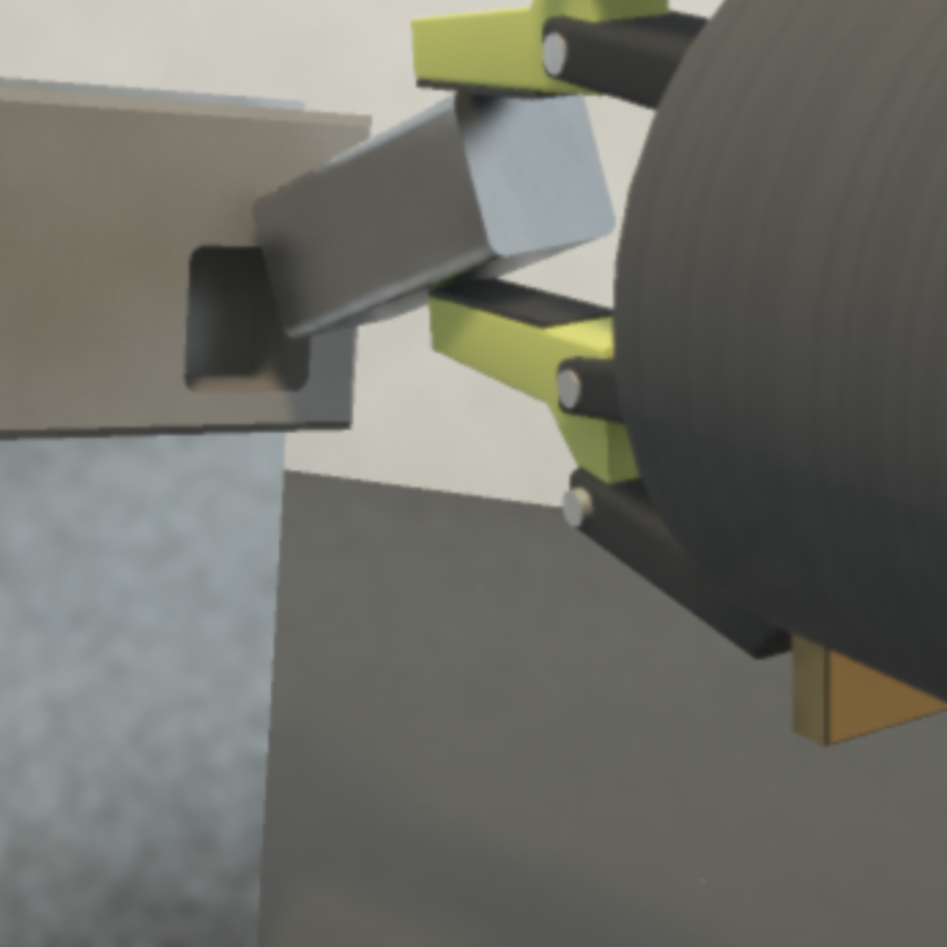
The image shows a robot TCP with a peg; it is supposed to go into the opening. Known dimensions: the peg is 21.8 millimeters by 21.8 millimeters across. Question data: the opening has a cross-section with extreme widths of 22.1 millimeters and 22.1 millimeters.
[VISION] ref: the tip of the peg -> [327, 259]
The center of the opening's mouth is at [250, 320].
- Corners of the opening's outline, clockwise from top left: [190, 244], [316, 248], [308, 391], [183, 393]
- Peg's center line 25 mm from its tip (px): [419, 217]
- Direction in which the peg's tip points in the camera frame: [-0.54, 0.12, 0.83]
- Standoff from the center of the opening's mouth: 5.3 mm
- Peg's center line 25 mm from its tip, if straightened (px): [422, 274]
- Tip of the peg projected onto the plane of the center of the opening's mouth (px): [308, 256]
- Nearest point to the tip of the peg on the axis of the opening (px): [268, 323]
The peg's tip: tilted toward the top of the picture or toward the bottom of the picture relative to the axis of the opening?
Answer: Down
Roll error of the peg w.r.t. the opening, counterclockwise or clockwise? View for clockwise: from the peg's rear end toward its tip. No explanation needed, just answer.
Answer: Counterclockwise
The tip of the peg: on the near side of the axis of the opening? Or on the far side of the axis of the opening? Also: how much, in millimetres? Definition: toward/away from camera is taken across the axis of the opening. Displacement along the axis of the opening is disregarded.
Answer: 8.2 mm to the far side
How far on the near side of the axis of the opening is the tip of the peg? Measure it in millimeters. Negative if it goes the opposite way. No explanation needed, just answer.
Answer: -8.2
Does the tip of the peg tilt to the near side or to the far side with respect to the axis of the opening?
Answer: Far side
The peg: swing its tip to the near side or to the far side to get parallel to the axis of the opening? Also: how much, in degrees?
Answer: 3° to the near side
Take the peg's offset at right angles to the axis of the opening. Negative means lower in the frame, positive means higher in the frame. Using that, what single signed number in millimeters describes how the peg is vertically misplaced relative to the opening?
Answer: +11.1 mm
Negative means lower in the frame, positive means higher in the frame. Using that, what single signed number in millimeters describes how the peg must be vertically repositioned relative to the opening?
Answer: -11.1 mm
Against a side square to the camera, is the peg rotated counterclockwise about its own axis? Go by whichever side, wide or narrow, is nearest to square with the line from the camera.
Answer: No
